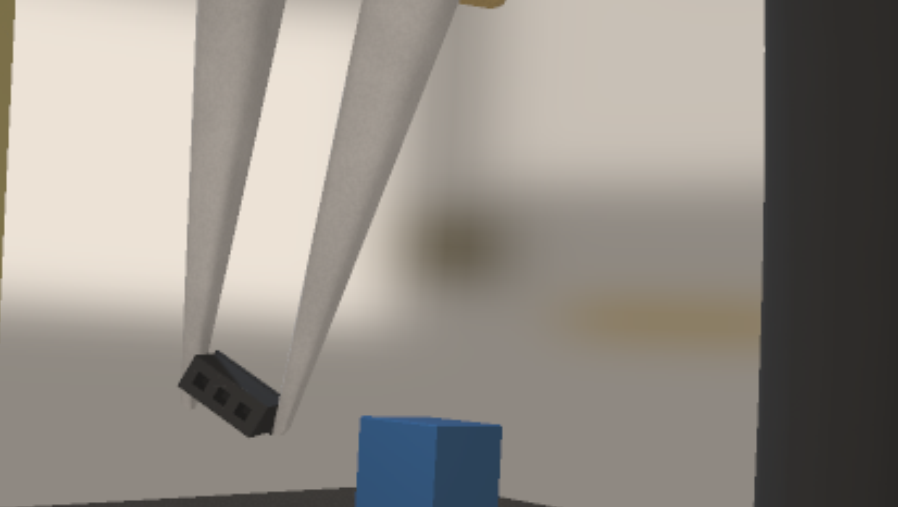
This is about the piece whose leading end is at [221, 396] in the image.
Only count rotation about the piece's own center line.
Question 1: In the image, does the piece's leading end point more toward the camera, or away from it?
Toward

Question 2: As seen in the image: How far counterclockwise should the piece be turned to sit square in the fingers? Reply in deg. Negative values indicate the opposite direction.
19
